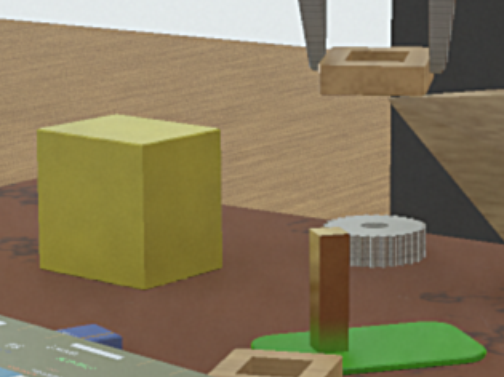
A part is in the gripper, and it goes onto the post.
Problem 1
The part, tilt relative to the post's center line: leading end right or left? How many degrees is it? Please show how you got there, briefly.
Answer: Leading end at [377, 85]
10 mm back along its center line: [377, 56]
If it were straight, that would be at [377, 56]
The difference has a component of 0.3 px left
At about 2.95 px/mm, that's 0.3 / 2.95 = 0.1 mm
Its rear end leans asin(0.1 / 10) = 1° that way, so its leading end points right
=> 1 degree right
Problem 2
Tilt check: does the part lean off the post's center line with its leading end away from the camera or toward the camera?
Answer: away
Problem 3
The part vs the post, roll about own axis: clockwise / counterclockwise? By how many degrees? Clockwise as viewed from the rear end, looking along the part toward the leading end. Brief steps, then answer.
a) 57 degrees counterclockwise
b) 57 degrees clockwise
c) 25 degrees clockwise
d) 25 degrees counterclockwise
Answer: Across its leading end, its midline runs from [325, 84] to [429, 86]
Matched to the post, that would run from [327, 89] to [426, 81]
So it's rolled about 25° clockwise
=> c
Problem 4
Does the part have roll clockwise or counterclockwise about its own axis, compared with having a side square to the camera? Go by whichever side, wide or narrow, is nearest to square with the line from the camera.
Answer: clockwise
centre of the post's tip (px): [329, 231]
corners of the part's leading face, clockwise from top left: [332, 74], [434, 76], [424, 96], [318, 94]
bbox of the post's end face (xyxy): [309, 226, 349, 235]
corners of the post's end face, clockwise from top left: [309, 228], [339, 226], [349, 233], [319, 235]
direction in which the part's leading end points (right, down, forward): [0.00, 0.97, 0.23]
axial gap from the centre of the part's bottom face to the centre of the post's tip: 44.9 mm
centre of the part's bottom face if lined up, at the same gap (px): [329, 97]
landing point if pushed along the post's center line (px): [376, 214]
